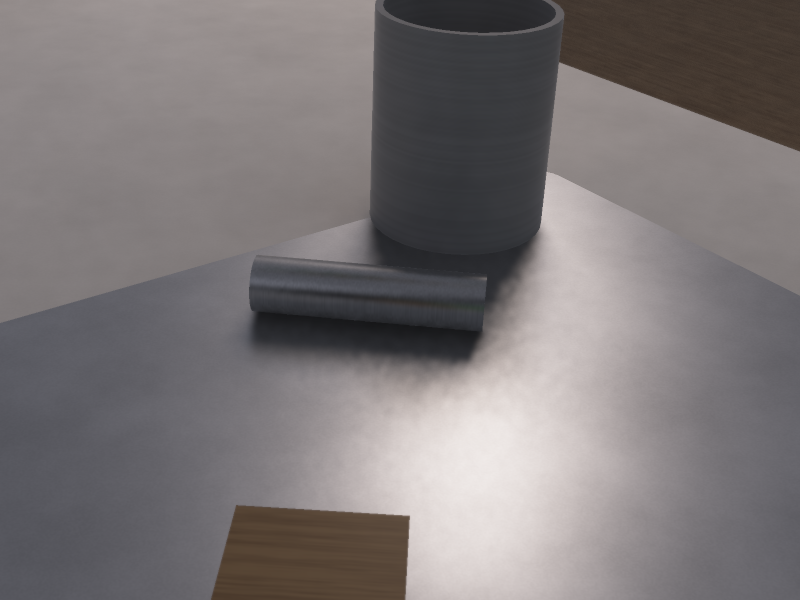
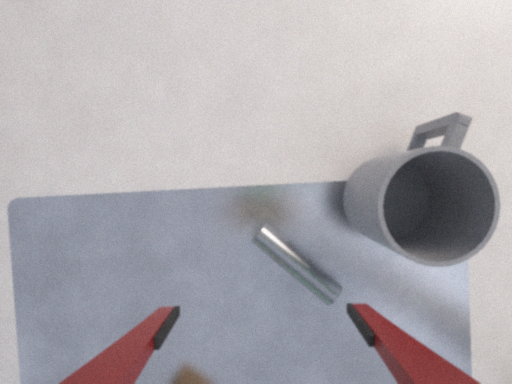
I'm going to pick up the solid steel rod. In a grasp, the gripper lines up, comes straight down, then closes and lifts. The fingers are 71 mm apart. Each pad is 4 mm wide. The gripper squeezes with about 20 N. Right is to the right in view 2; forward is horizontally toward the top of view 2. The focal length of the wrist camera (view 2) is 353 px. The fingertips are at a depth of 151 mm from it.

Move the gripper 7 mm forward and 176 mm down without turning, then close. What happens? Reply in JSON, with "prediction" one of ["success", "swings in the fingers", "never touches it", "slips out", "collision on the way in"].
{"prediction": "slips out"}

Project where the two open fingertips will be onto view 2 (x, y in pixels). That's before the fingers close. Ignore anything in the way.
(223, 232) and (300, 231)
